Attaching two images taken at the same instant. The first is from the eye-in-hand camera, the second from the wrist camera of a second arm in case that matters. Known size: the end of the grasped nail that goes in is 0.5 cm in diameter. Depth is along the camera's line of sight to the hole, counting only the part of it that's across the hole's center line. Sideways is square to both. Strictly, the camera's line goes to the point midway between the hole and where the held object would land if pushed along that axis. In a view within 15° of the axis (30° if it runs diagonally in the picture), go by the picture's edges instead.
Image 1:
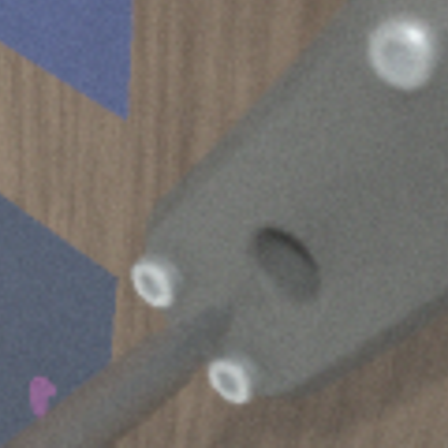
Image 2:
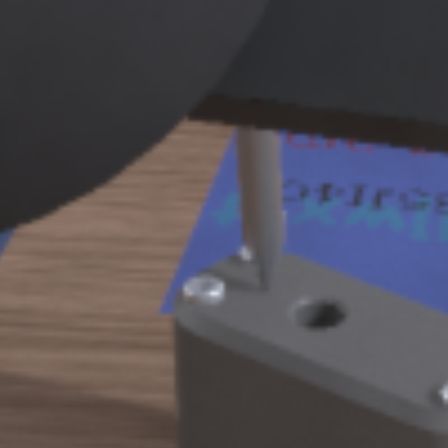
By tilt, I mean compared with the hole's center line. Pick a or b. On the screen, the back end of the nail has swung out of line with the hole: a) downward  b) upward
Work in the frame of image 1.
a

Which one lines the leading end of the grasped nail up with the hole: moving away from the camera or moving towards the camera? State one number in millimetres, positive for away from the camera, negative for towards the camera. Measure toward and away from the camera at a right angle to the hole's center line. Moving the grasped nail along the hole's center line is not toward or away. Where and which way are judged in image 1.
-8

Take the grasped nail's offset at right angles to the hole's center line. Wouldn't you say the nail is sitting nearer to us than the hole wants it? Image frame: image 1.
No
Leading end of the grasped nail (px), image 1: (231, 304)
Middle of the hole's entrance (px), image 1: (281, 266)
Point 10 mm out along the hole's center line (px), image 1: (187, 340)
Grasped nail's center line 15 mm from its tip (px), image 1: (93, 418)
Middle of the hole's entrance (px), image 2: (318, 312)
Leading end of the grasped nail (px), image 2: (267, 290)
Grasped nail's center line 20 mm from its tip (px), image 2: (257, 146)
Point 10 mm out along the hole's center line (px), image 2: (318, 240)
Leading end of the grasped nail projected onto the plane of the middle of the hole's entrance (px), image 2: (267, 291)
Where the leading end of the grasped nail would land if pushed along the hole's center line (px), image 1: (233, 303)

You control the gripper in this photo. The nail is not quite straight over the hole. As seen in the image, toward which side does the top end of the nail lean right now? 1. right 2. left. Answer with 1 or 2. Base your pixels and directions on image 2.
2

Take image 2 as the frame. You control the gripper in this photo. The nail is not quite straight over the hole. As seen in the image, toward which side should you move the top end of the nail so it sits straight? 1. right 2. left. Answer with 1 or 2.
1
